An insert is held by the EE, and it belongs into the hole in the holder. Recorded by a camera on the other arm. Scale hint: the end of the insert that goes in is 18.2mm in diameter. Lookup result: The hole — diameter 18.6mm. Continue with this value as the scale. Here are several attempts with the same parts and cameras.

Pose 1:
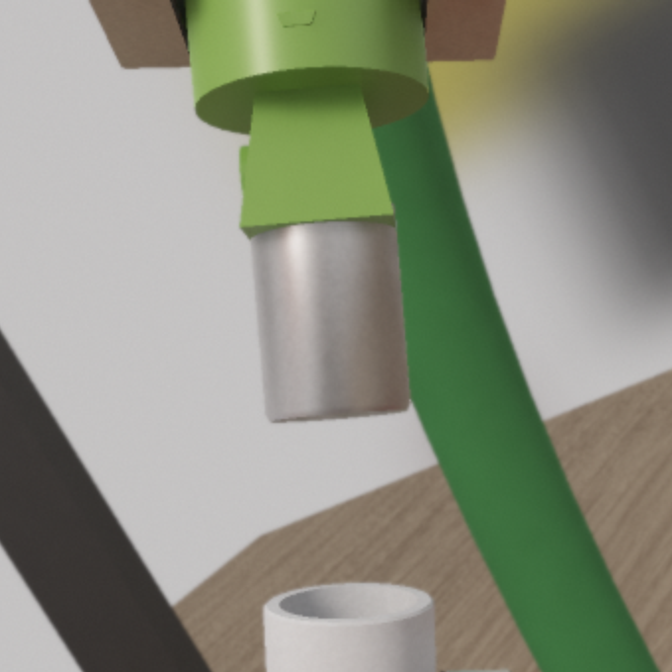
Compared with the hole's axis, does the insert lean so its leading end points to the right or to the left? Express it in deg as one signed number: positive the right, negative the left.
2.7

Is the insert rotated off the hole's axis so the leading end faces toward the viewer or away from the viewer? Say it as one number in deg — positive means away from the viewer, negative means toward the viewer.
-7.2

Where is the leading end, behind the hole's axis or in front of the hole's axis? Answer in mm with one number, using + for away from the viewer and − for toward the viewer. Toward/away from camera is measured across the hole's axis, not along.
-5.8

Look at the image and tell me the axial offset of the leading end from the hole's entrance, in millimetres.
25.2

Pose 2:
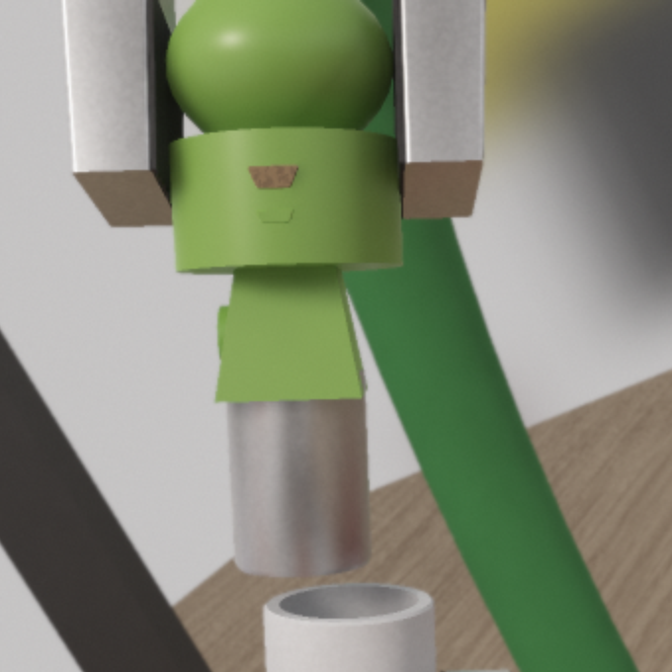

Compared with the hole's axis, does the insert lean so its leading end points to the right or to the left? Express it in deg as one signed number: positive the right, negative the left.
0.3

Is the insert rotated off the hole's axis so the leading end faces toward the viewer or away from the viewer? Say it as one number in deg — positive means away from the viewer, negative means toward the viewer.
-0.6

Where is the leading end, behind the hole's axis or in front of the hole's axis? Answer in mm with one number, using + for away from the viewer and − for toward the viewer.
1.5

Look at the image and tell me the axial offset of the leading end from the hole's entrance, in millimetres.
5.1

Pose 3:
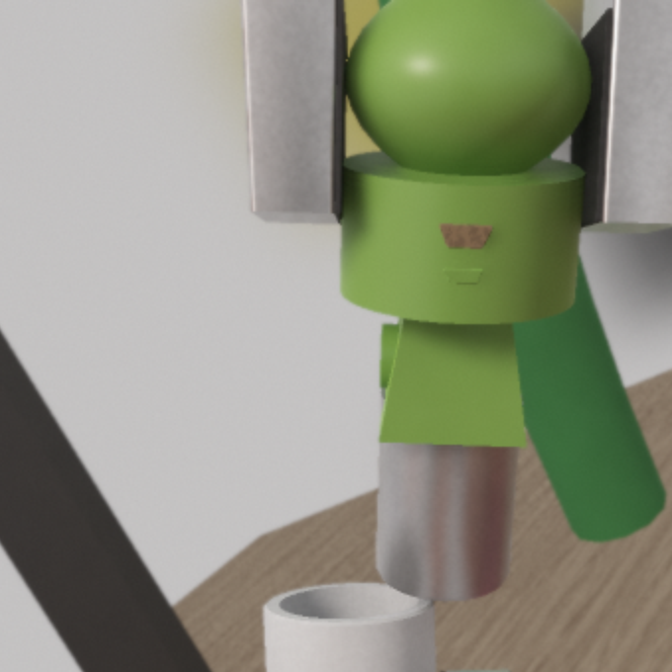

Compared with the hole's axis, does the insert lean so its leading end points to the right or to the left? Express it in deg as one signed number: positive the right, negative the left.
-3.2

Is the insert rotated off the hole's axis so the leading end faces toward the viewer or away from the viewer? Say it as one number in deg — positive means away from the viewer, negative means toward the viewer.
14.6

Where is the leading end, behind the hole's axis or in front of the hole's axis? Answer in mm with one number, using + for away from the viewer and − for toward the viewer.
4.6

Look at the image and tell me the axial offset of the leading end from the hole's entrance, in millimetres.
2.7

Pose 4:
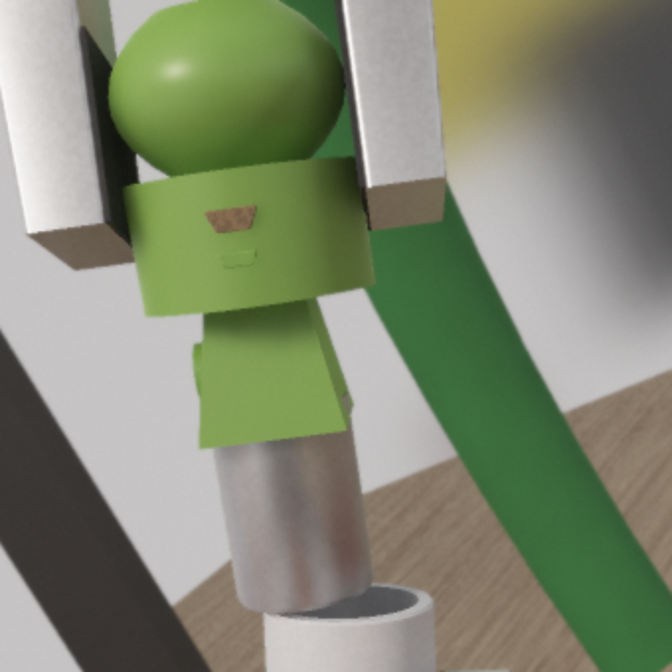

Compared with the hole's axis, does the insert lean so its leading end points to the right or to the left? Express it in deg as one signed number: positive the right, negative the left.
6.3

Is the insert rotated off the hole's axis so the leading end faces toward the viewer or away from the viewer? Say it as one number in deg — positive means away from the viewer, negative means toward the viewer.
3.9

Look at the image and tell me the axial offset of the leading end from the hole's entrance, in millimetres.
1.6

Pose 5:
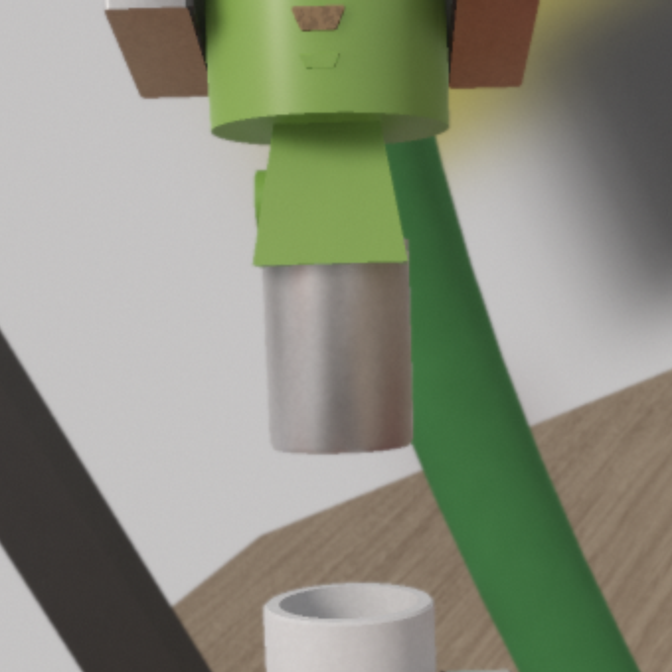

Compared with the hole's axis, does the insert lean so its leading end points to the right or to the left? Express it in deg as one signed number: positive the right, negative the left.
0.0

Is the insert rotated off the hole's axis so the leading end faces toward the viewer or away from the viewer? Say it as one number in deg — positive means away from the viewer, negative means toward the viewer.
0.0

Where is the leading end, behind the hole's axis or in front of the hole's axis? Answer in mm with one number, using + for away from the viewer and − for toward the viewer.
-4.1

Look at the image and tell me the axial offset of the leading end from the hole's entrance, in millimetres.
21.2

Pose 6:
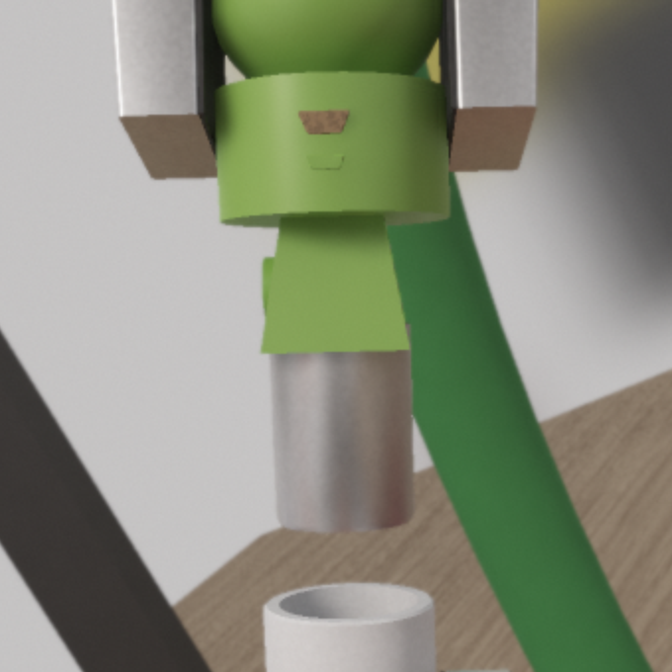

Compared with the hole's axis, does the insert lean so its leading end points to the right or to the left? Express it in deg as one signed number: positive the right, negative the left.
0.0

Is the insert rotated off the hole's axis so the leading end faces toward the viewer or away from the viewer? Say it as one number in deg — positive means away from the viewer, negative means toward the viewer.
0.0

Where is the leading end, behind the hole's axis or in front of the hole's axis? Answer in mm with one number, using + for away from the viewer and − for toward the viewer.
0.0

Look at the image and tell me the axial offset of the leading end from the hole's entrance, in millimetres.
10.9
